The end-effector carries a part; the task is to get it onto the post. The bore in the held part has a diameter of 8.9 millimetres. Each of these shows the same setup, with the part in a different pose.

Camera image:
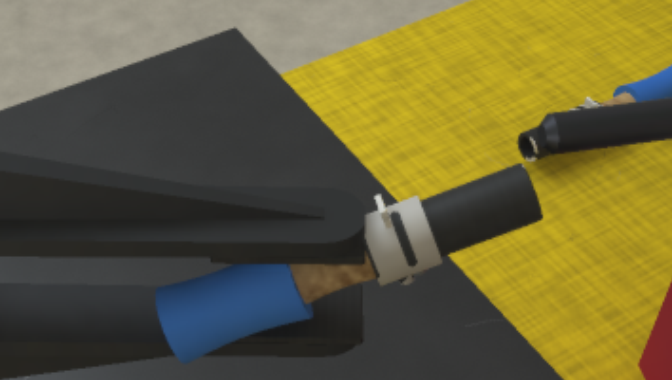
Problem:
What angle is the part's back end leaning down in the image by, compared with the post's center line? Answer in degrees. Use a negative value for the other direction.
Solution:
13
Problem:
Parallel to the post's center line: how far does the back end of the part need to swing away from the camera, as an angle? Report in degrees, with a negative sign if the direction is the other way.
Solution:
-13
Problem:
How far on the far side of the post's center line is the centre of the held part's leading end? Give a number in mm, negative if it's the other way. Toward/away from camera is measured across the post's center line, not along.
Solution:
4
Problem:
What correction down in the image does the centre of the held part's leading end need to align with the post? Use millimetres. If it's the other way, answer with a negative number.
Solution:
-11

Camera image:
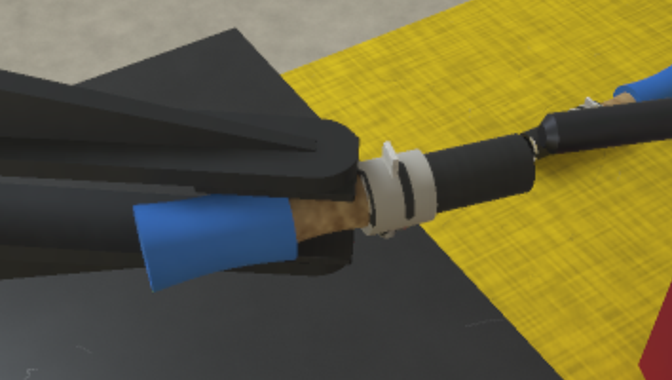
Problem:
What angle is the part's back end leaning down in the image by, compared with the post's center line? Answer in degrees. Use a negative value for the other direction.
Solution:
5
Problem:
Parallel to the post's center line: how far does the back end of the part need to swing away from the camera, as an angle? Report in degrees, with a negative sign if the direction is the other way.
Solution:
4
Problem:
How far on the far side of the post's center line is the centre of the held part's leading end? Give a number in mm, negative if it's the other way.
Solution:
8
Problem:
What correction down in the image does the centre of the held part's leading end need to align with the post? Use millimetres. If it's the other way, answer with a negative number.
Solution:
-5
